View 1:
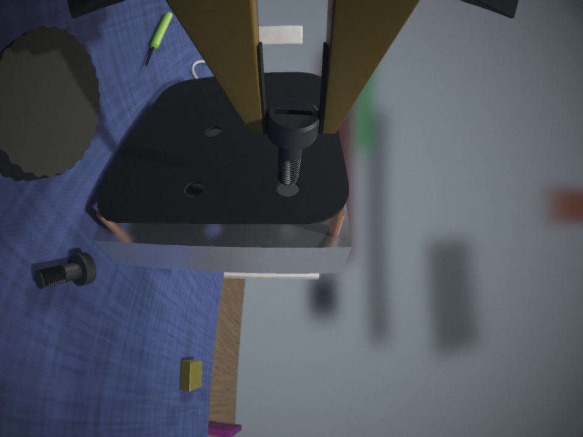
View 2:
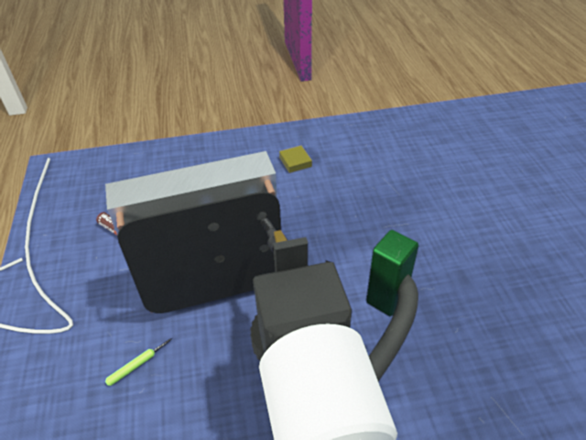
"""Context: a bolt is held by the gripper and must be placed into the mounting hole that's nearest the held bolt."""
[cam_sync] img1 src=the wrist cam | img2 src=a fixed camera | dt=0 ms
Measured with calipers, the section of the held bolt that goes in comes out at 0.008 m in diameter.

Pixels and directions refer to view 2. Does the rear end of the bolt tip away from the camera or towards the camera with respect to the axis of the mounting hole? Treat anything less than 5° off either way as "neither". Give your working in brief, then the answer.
If it were straight, the bolt would be seen about 47° from end-on
It's seen about 45° from end-on
Its rear end leans 47 - 45 = 2° towards the camera, so its tip points away from the camera
Final answer: neither
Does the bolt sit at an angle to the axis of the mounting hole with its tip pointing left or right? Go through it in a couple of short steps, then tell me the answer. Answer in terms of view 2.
Tip at (264, 221)
10 mm back along its center line: (269, 229)
If it were straight, that would be at (268, 230)
The difference has a component of 1.8 px right
At about 1.25 px/mm, that's 1.8 / 1.25 = 1.4 mm
Its rear end leans asin(1.4 / 10) = 8° that way, so its tip points left
Final answer: Left
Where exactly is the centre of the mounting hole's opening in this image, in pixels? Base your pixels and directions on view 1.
(287, 187)
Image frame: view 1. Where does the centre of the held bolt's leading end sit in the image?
(287, 177)
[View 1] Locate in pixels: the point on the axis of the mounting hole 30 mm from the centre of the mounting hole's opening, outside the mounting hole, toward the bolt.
(286, 126)
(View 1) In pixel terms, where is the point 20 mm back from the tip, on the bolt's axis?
(291, 140)
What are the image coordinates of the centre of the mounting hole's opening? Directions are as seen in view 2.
(261, 216)
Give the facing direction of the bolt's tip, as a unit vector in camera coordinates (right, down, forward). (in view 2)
[-0.41, -0.59, 0.69]
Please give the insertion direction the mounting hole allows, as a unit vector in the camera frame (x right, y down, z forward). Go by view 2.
[-0.29, -0.68, 0.67]
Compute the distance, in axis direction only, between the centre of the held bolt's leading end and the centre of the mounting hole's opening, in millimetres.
7.4
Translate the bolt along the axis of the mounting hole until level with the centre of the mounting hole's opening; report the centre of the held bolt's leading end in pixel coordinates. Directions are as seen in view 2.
(262, 215)
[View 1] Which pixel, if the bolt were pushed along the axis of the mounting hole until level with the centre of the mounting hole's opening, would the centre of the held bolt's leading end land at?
(288, 189)
